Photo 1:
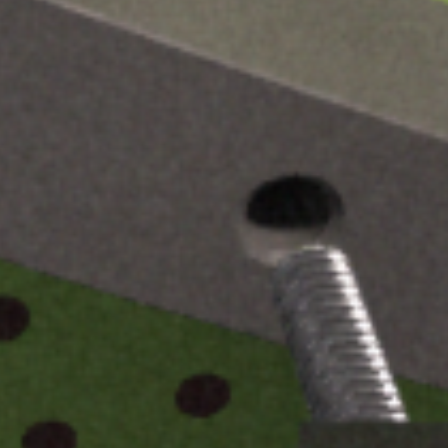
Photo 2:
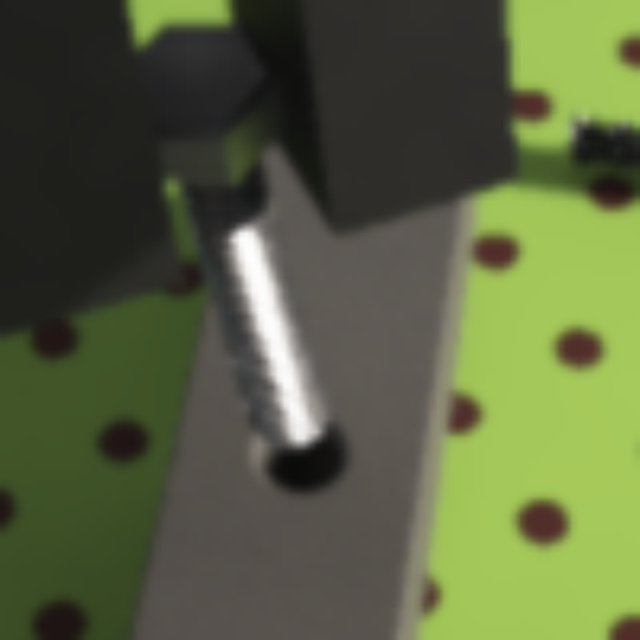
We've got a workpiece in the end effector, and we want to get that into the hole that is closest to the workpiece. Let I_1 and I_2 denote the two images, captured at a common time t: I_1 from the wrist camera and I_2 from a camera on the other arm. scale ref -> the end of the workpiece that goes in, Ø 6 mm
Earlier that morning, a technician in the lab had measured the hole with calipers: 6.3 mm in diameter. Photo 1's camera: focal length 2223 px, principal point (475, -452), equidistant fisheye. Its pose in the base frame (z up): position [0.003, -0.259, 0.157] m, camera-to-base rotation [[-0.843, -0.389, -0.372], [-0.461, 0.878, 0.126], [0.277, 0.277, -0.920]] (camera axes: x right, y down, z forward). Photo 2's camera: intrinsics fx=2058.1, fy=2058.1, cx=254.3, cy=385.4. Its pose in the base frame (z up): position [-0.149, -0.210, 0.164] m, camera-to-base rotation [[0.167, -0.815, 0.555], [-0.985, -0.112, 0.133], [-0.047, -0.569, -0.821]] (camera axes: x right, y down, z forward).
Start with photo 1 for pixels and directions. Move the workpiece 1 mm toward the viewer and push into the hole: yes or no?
No. Tilt the workpiece's back end 7 degrees toward the viewer, pivoting on its tip. Then make that move, and guide it straight in.
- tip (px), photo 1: (310, 274)
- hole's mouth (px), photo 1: (290, 220)
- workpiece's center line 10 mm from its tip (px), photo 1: (343, 372)
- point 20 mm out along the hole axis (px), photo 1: (355, 388)
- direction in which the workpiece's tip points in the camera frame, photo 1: [-0.28, -0.39, 0.88]
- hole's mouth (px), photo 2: (299, 453)
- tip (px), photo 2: (289, 417)
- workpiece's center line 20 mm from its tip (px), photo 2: (246, 268)
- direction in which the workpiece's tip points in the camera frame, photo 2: [0.16, 0.53, 0.83]
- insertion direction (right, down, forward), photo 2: [0.05, 0.57, 0.82]
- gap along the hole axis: 6 mm
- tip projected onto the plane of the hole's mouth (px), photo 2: (291, 457)
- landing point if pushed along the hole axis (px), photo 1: (292, 229)
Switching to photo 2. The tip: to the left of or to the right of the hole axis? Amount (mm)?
1 mm left
